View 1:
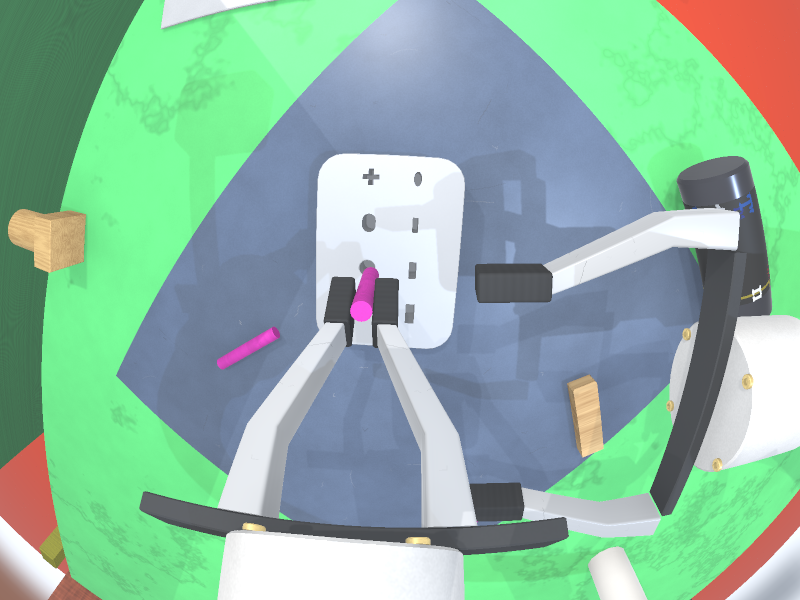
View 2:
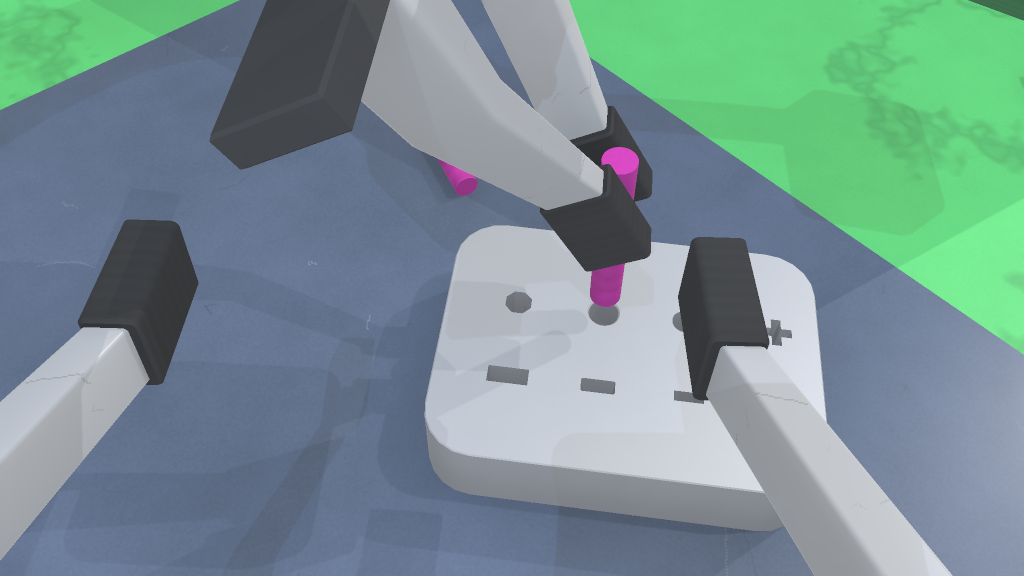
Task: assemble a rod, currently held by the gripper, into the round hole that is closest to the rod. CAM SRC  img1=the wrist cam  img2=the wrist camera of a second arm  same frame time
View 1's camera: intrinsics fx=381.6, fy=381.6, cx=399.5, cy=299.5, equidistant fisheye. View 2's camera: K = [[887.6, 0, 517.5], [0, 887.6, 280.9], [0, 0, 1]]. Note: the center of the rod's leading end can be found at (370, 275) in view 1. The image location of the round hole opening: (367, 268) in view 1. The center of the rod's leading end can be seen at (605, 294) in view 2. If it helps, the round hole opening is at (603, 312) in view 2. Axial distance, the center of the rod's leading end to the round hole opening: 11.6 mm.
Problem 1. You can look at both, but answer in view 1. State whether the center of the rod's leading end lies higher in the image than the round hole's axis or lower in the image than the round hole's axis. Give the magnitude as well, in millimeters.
1 mm lower
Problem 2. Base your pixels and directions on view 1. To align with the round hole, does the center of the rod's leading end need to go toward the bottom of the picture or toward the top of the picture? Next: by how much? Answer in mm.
1 mm up
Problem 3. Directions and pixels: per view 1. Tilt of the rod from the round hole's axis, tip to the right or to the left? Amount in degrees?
2° left
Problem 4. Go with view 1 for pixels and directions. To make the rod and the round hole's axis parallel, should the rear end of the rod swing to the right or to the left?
left
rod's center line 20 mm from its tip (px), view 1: (367, 288)
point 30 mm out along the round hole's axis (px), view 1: (359, 282)
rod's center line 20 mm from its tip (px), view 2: (610, 243)
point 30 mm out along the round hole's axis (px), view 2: (617, 236)
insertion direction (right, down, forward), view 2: [-0.03, 0.60, 0.80]
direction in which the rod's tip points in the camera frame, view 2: [0.02, 0.58, 0.82]
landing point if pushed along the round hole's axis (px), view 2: (600, 321)
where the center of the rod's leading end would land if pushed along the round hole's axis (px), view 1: (373, 269)
